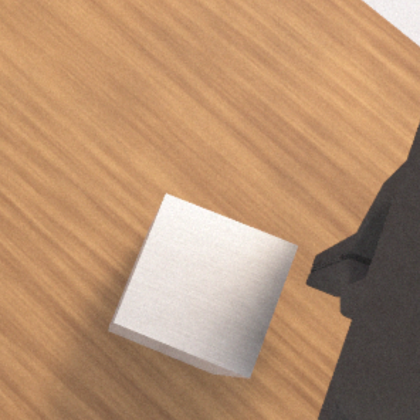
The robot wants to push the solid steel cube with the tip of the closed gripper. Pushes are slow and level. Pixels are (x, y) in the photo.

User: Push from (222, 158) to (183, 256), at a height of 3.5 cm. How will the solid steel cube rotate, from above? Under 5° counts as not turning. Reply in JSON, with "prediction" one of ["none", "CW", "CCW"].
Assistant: {"prediction": "CCW"}
